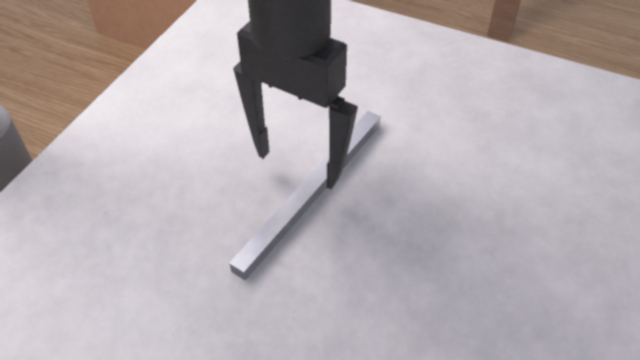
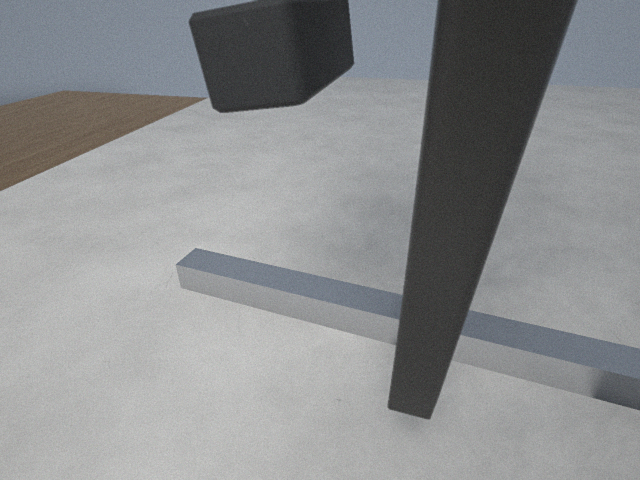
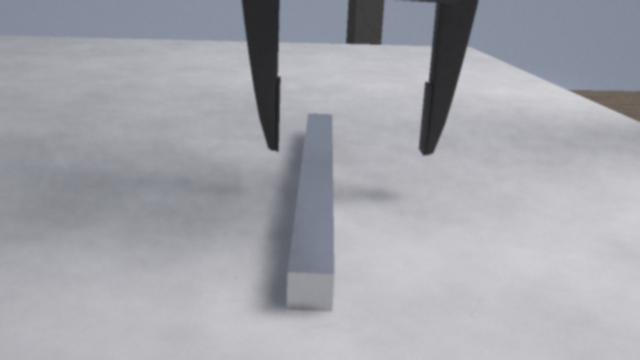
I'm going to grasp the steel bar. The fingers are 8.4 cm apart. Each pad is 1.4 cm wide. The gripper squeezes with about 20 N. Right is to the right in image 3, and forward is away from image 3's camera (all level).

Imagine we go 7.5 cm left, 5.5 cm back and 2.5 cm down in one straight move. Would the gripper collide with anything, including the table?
Yes.
